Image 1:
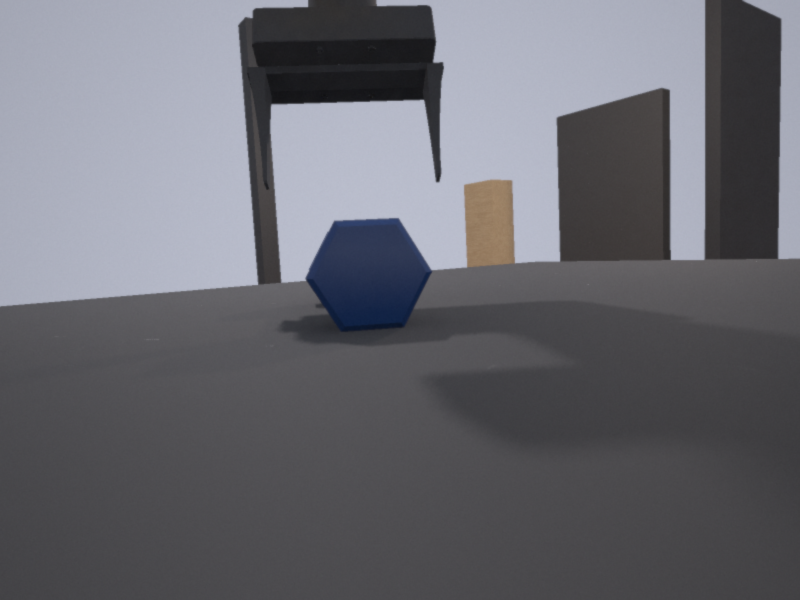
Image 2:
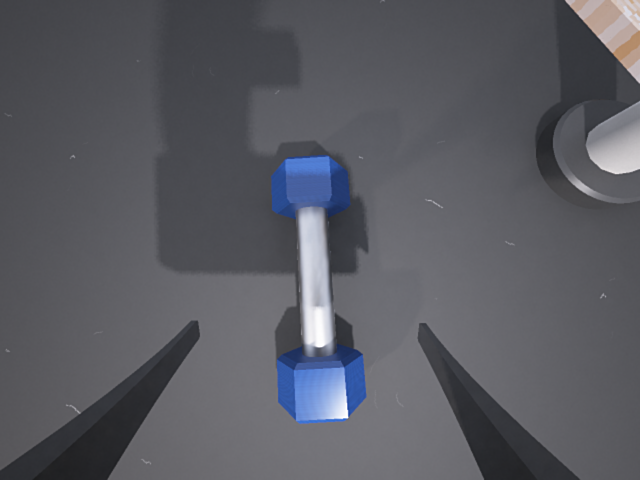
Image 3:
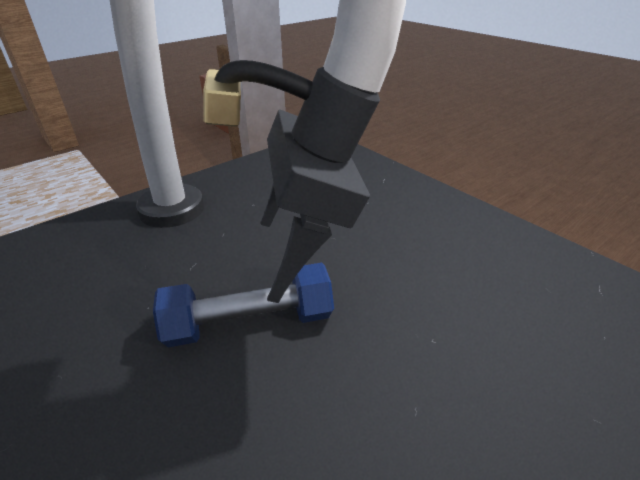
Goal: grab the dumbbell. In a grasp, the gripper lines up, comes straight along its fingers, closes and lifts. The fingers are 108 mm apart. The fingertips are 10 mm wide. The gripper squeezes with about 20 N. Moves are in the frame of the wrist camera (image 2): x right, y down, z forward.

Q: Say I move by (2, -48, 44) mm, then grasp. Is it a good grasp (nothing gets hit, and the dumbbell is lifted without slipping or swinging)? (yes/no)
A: no

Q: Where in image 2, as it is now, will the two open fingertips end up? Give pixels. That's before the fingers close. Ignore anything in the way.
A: (232, 233) and (395, 233)
